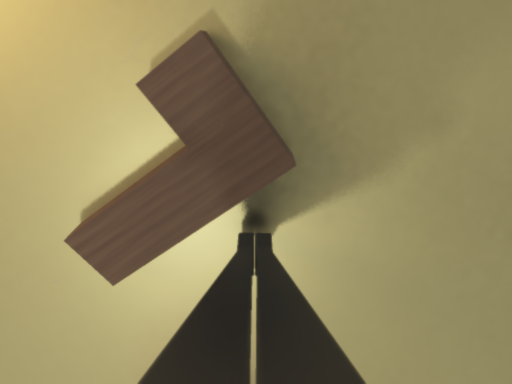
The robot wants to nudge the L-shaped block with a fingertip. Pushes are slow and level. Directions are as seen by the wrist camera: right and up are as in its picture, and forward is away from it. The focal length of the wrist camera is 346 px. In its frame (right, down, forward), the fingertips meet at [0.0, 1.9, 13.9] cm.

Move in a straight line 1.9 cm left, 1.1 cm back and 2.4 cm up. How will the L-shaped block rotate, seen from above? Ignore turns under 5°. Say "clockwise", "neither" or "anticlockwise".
anticlockwise

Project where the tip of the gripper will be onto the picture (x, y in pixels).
[203, 178]
